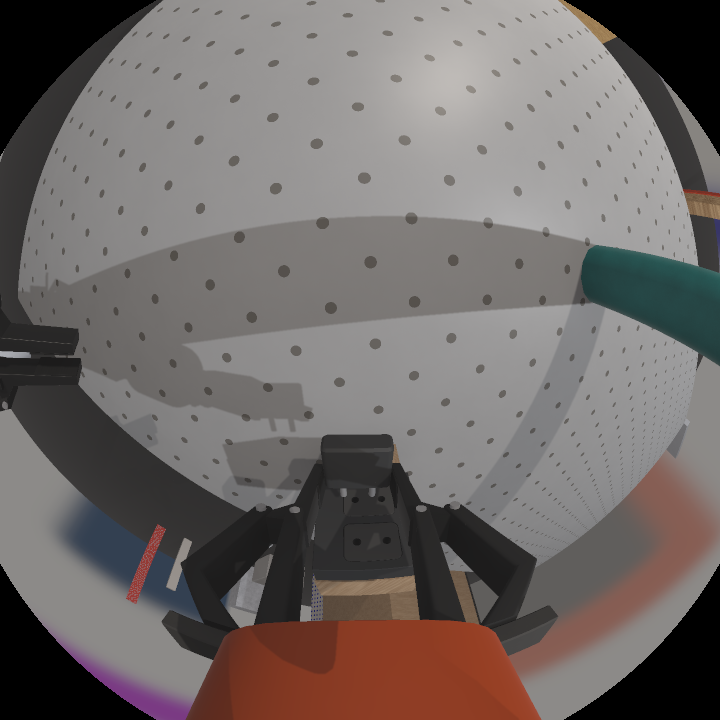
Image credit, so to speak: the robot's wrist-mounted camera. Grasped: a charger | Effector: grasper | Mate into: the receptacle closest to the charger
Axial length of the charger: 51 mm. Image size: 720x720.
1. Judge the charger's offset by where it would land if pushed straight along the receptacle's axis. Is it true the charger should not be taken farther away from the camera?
No
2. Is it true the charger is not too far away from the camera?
Yes
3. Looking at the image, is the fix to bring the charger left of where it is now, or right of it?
The fix is to bring it right.
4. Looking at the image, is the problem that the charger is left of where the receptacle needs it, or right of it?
It's left of it.
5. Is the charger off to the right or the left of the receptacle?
It's off to the left.
